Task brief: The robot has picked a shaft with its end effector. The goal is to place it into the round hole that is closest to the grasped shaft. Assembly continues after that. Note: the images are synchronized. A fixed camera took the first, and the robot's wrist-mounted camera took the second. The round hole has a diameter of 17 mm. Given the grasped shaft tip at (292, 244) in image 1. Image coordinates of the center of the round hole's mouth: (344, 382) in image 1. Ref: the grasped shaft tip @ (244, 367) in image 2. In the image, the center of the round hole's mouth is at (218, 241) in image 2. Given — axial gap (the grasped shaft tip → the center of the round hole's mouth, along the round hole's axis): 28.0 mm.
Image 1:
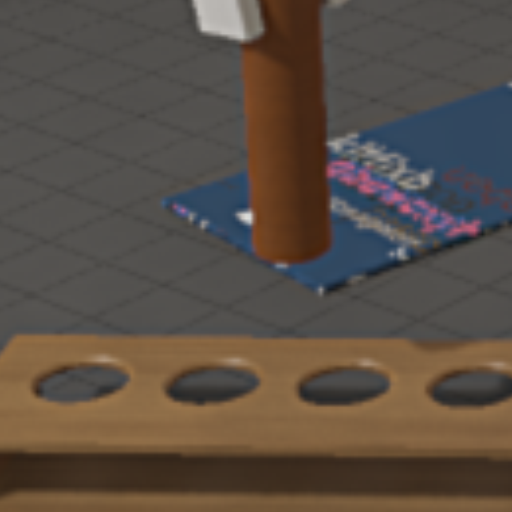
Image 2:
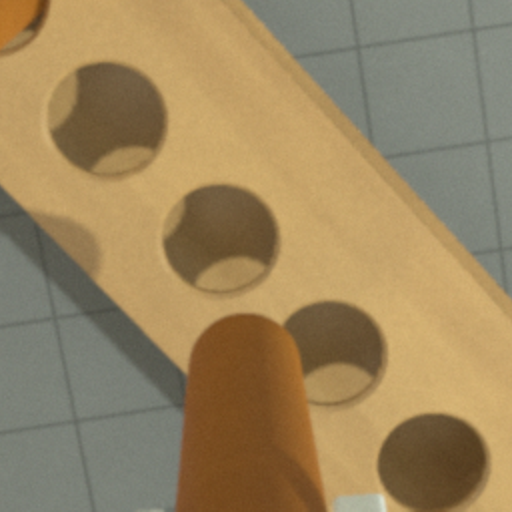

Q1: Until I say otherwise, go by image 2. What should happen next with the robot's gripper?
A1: Tilt the shaft's tail end 7 deg away from the camera, pivoting on its tip. Shift the shaft 5.0 mm left and 5.8 mm toward the camera. Then guide it straight in.
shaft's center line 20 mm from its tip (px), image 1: (287, 150)
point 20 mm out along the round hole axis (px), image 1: (336, 285)
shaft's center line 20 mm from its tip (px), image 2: (247, 430)
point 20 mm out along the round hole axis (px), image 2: (211, 295)
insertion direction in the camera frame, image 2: [-0.03, -0.19, 0.98]
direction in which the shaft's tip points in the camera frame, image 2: [-0.07, -0.06, 1.00]
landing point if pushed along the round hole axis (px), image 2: (249, 280)
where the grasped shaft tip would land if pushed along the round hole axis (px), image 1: (305, 380)

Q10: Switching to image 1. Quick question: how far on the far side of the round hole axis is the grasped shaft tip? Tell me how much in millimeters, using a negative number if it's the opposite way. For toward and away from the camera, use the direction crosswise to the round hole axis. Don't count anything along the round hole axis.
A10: 3.0

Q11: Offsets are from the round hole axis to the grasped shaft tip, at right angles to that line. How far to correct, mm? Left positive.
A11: -7.0 mm

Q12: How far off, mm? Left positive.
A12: 7.0 mm
